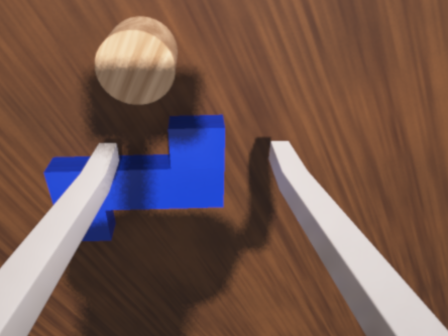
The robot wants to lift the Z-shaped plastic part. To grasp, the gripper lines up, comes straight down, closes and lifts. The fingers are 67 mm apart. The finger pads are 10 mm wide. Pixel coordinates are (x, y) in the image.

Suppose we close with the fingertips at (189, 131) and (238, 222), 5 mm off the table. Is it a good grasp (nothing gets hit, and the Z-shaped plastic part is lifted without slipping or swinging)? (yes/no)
no
